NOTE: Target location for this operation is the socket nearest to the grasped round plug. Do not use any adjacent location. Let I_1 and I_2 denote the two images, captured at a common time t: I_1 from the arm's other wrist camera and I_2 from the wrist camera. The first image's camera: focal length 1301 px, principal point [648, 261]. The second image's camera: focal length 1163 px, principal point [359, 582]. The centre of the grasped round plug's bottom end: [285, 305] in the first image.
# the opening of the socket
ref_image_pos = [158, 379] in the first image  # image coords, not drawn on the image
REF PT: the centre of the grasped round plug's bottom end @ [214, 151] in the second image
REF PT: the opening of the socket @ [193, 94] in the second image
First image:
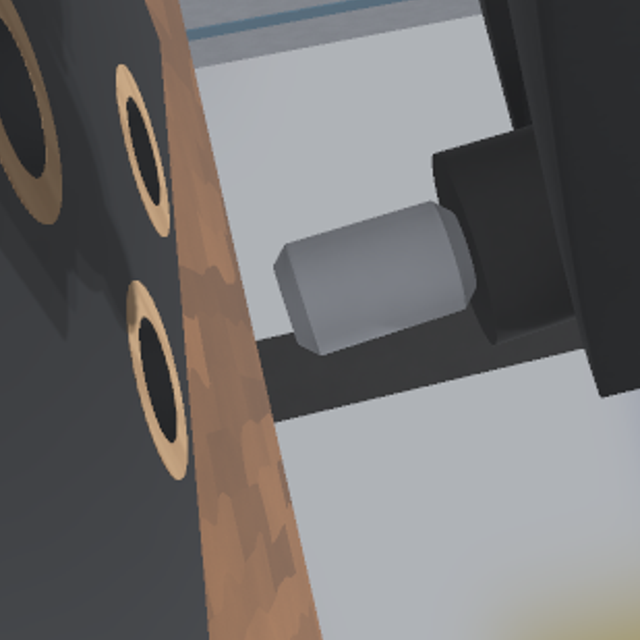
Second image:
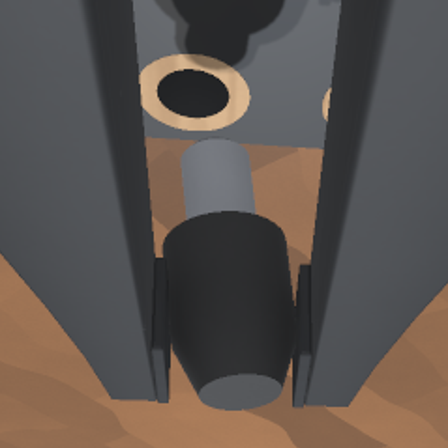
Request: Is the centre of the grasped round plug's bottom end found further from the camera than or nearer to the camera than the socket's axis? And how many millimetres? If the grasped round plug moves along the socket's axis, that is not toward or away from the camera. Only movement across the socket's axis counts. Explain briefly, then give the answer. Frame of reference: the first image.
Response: The first image: tip at [285, 305], socket at [158, 379]
The second image: tip at [214, 151], socket at [193, 94]
Let g be the gap along the axis, d the offset away from the first image's camera, and s the offset downward in the first image
s ≈ -3.3 mm
In the first image it looks 9.9 mm out along the axis: 0.98 g + 0.19 d = 9.9
In the second image it looks 2.9 mm across the axis (right is positive): 0.66 d - 0.75 s = 2.9
Solving: g = 10.0 mm, d = 0.6 mm
=> further, 0.6 mm
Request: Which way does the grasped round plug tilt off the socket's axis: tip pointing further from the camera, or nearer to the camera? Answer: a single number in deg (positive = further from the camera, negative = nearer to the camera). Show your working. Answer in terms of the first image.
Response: If it were straight, the grasped round plug would be seen about 85° from end-on
It's seen about 89° from end-on
Its rear end leans 89 - 85 = 4° further from the camera, so its tip points nearer to the camera
=> -4
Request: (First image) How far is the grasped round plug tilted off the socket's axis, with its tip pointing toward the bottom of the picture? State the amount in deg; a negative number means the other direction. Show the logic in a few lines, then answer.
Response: Tip at [285, 305]
20 mm back along its center line: [536, 227]
If it were straight, that would be at [544, 247]
The difference has a component of 21.4 px toward the top of the picture
At about 12.77 px/mm, that's 21.4 / 12.77 = 1.7 mm
Its rear end leans asin(1.7 / 20) = 5° that way, so its tip points toward the bottom of the picture
=> 5
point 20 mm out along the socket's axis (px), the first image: [427, 317]
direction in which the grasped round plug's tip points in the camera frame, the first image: [-0.92, 0.30, -0.25]
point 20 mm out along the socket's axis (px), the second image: [189, 225]
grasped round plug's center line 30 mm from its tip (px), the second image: [237, 361]
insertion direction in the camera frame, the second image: [-0.02, -0.96, 0.28]
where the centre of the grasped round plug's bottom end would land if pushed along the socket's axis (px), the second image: [215, 87]
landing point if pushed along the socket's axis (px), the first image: [149, 335]
